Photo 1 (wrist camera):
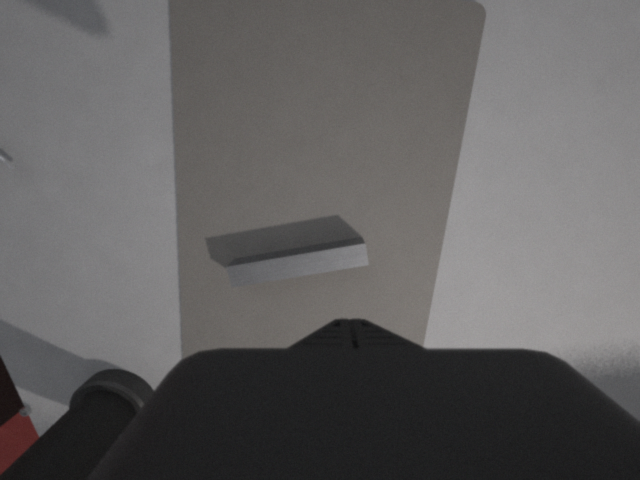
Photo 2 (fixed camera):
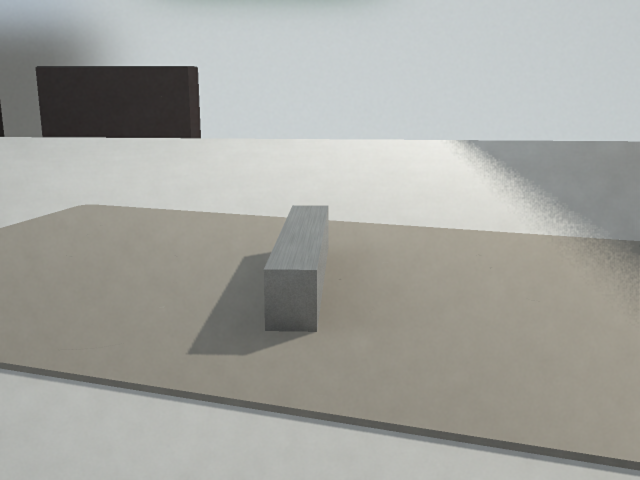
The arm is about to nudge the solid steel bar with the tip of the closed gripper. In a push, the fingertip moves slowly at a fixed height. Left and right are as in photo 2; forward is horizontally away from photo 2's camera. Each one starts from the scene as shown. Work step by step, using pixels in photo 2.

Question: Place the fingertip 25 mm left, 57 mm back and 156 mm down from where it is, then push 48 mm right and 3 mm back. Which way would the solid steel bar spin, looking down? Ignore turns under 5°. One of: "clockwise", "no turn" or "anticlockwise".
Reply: Center of mass: [302, 256]
Path: [217, 257] to [318, 259]
Looking along the push, its line passes 19 mm right of the center of mass.
Pushing on the right turns it counterclockwise.
Answer: anticlockwise

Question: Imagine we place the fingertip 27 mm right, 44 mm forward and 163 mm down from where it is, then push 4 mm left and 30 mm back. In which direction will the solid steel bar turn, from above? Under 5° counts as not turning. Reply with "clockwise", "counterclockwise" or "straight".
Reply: Center of mass: [302, 256]
Path: [325, 223] to [318, 234]
The line of the push goes through the center of mass.
That leaves almost no lever to turn it.
Answer: straight
